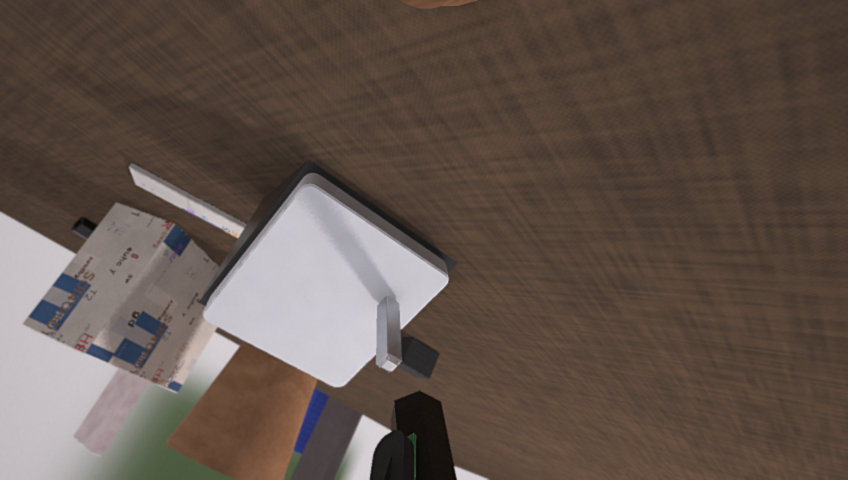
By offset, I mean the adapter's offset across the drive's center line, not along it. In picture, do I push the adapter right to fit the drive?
No
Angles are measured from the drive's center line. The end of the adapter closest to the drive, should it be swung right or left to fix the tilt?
It should be swung right.
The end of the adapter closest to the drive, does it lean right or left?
It leans left.
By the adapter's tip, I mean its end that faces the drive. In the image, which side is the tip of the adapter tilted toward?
Left
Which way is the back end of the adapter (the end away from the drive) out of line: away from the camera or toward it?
Toward it
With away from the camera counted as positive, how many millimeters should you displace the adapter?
8 mm
